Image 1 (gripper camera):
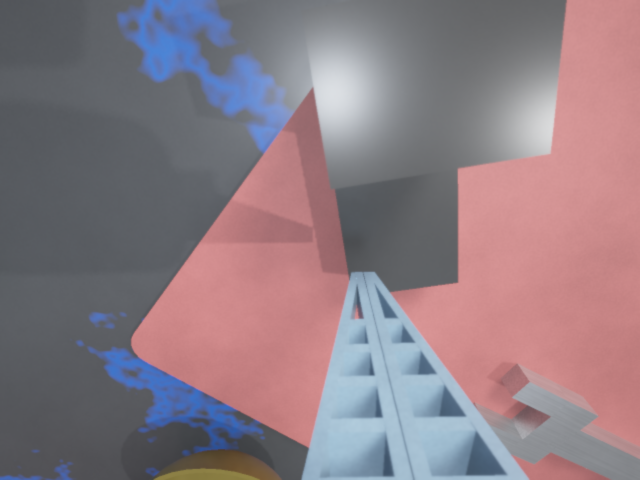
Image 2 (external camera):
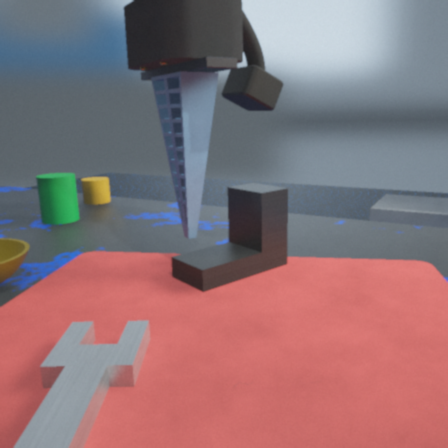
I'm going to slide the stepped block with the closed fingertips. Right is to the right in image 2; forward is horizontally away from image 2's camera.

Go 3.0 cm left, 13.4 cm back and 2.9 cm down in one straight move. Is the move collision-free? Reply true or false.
false
